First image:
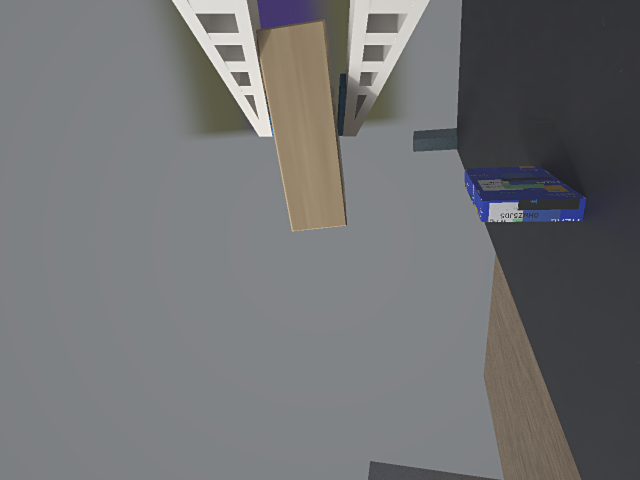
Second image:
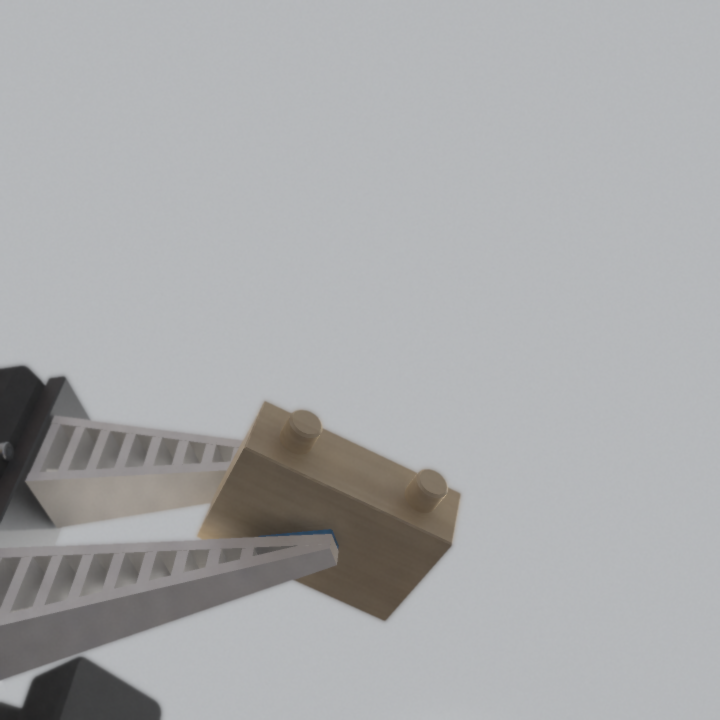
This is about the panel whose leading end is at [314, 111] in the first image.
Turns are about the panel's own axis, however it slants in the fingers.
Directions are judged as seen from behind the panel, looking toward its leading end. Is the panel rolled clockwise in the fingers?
no

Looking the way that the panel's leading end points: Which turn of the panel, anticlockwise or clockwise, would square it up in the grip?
clockwise
